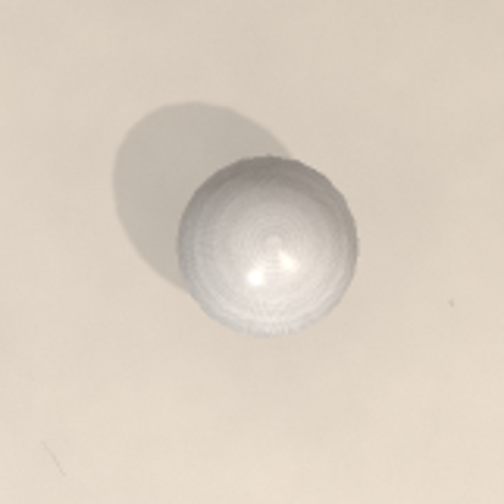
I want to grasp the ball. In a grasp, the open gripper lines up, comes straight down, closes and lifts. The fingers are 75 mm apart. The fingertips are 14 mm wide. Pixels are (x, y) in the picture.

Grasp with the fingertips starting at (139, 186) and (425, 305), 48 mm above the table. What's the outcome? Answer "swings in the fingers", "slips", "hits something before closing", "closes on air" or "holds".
closes on air
